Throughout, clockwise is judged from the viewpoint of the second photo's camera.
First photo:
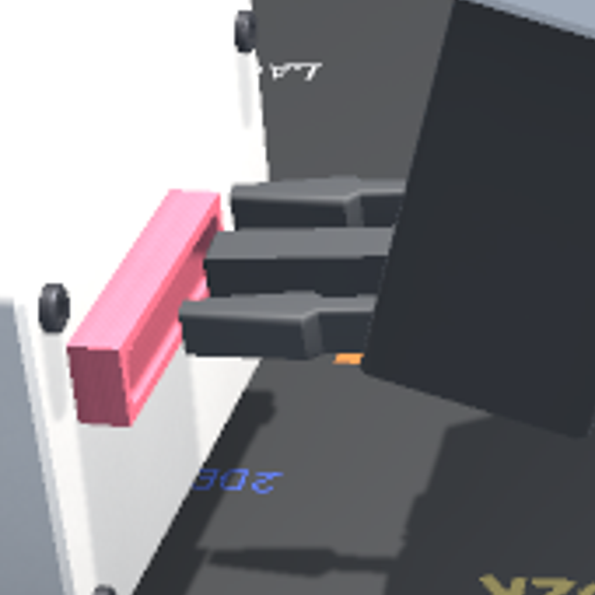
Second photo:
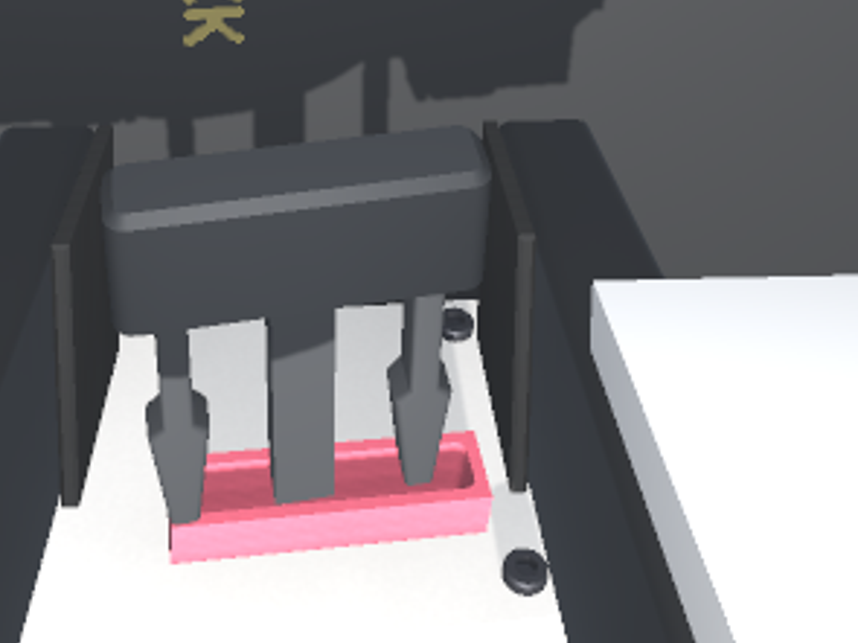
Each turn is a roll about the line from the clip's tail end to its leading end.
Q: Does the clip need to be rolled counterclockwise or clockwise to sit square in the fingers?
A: Clockwise
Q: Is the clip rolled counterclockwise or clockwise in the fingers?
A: Counterclockwise
